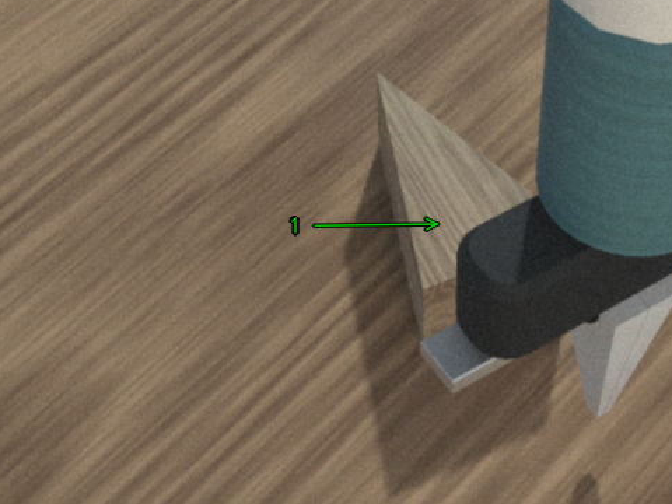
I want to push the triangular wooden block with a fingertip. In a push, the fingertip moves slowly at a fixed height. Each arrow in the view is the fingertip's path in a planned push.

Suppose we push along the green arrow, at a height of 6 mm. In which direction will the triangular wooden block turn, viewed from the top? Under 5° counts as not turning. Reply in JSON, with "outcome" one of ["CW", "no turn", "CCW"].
{"outcome": "CW"}
